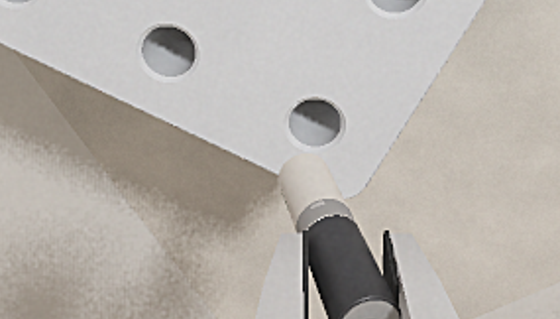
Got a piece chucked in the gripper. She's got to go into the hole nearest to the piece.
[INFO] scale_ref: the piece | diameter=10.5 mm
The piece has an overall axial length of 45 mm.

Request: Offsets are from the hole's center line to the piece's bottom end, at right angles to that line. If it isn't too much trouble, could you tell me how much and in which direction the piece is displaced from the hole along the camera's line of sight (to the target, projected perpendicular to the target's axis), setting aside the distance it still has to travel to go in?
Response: 3 mm toward the camera
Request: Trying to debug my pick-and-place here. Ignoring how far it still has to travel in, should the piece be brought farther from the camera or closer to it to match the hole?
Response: Farther
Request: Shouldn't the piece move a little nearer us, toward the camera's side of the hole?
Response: No
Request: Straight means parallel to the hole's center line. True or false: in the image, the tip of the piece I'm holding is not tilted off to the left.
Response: False
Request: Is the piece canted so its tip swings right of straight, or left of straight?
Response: Left
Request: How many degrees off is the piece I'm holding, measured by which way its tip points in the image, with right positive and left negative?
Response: -15°
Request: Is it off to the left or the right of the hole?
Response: left
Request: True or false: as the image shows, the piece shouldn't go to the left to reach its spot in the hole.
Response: True
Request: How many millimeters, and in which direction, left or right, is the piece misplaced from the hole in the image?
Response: 2 mm, left
